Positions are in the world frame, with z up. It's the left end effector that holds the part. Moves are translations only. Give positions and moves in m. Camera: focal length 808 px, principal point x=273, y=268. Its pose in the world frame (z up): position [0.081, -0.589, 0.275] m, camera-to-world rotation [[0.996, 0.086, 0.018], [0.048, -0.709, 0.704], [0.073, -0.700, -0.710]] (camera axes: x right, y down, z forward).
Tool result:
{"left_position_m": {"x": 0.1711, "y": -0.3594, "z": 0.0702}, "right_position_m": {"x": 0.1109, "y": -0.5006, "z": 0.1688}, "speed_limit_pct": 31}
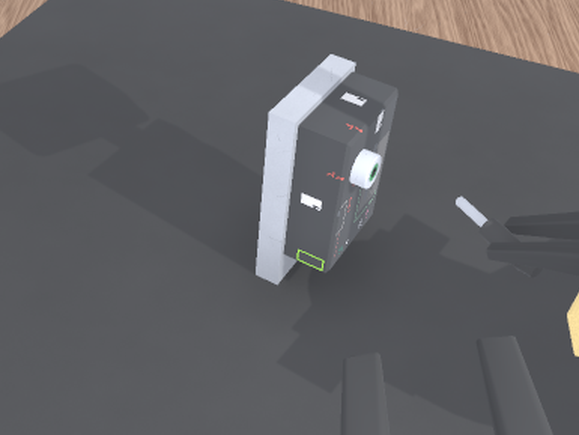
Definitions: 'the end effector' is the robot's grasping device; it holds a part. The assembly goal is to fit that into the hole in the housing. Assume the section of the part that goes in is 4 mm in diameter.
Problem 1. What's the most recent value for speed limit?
31%
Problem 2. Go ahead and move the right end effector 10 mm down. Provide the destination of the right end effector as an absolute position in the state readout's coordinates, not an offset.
{"x": 0.1109, "y": -0.5006, "z": 0.1588}
